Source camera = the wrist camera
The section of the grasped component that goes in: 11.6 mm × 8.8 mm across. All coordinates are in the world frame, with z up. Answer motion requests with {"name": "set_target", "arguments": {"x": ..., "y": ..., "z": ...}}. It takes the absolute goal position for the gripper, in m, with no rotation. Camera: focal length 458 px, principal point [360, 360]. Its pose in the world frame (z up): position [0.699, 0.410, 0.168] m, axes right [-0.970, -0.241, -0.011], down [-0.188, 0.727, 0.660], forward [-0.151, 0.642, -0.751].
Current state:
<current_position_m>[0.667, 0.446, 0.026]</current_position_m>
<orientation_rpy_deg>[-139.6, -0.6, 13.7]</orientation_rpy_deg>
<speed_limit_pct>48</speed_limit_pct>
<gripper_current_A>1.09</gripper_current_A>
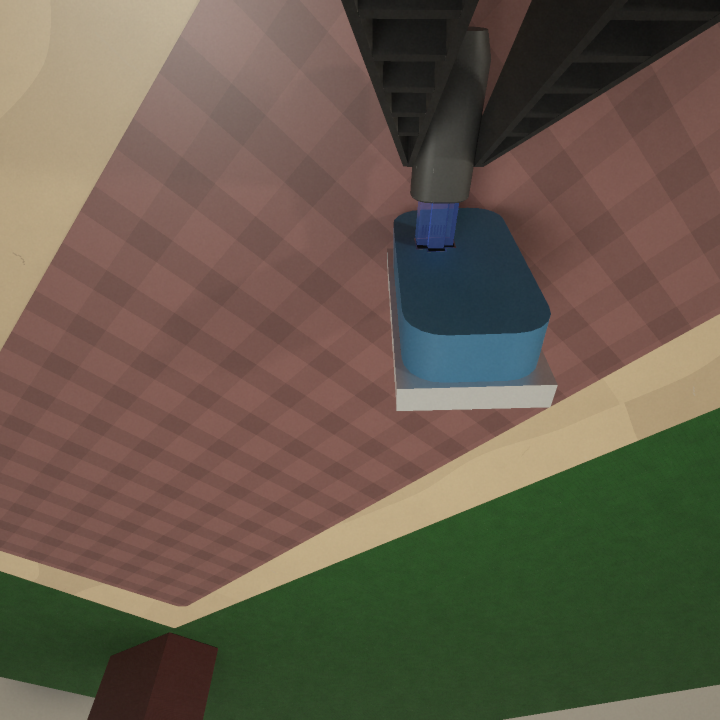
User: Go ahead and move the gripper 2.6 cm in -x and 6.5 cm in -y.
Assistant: {"name": "set_target", "arguments": {"x": 0.641, "y": 0.381, "z": 0.026}}
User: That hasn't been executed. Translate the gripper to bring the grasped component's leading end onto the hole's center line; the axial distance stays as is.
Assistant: {"name": "set_target", "arguments": {"x": 0.667, "y": 0.446, "z": 0.027}}
